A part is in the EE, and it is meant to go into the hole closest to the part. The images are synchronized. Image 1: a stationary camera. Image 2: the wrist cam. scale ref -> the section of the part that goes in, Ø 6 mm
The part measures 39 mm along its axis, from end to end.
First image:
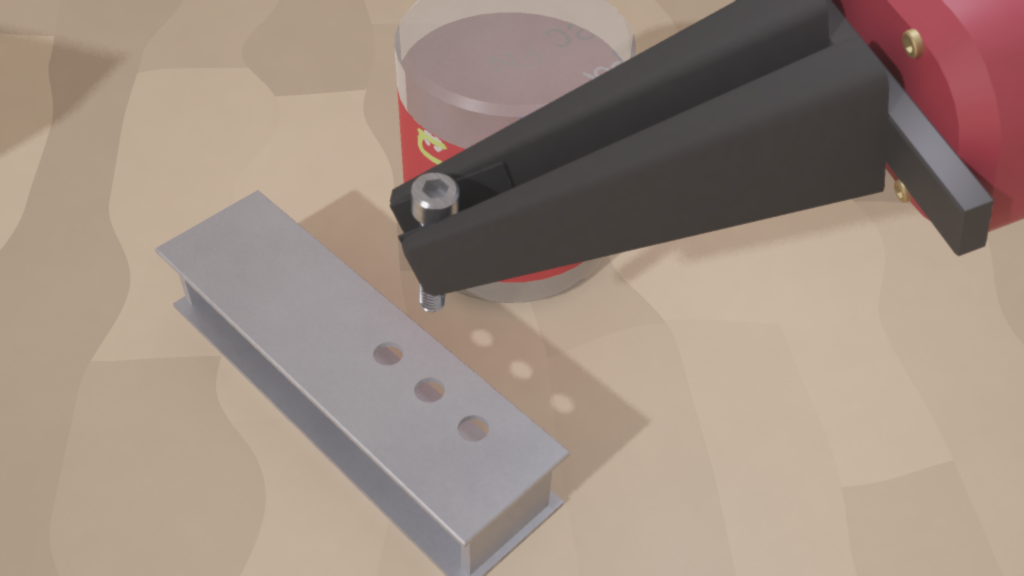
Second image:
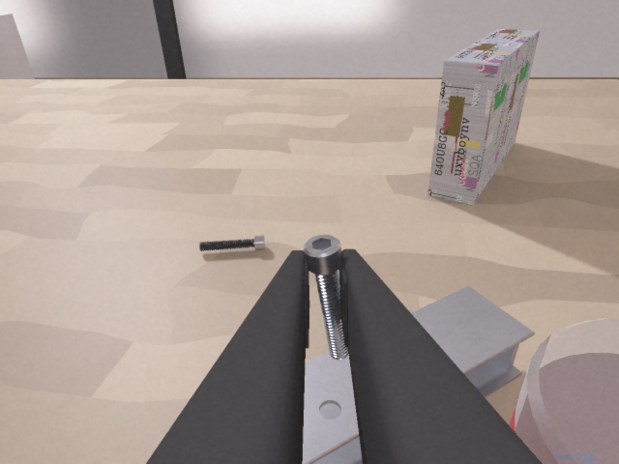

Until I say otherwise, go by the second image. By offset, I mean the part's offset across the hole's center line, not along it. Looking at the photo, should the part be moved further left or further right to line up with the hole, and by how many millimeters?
Further left, 3 mm

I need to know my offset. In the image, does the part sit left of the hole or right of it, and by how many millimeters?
Right of it, 3 mm

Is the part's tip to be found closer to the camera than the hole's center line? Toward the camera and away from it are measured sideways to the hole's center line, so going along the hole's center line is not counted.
yes

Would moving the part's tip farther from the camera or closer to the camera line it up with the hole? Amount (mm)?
farther, 2 mm

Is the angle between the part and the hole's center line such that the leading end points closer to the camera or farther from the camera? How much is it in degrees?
farther, 1 deg

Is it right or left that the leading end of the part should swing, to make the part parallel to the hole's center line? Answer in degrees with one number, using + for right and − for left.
-7

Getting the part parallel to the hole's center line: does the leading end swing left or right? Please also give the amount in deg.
left, 7 deg

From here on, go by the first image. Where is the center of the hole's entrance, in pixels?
(429, 389)

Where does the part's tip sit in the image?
(432, 302)

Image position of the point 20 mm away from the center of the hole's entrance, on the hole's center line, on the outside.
(426, 338)

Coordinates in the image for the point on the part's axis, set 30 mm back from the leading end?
(434, 218)

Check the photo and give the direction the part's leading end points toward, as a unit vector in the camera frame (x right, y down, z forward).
[-0.08, 0.57, 0.82]

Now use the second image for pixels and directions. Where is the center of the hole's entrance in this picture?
(330, 409)

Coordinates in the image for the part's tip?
(339, 352)

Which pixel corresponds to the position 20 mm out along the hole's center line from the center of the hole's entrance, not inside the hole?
(329, 368)

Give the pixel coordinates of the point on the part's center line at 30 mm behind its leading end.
(326, 272)

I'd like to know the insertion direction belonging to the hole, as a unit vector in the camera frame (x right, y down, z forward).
[0.03, 0.85, 0.53]

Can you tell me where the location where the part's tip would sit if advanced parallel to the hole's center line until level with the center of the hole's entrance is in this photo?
(339, 415)

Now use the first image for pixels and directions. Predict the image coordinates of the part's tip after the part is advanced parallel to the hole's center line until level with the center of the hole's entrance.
(435, 379)
